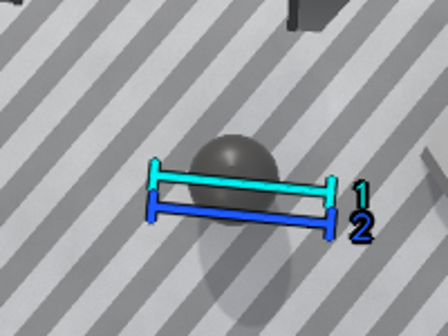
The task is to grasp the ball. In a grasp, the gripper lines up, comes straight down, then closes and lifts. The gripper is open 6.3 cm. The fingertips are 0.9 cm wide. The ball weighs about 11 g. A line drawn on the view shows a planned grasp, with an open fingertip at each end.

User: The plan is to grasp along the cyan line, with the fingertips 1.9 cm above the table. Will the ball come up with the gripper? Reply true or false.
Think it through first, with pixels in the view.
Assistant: Open fingertips: [153, 175] and [330, 192]
Way in: clear.
The fingers overlap it by 1.4 cm from their tips.
Width at the pads: 3.1 cm
Once gripped, the pads press on it about 10° from head-on.
Weight: about 11 g
Center of mass: [233, 180], 0.2 cm horizontally from the middle of where it's gripped
The pads can hold that.
Answer: true
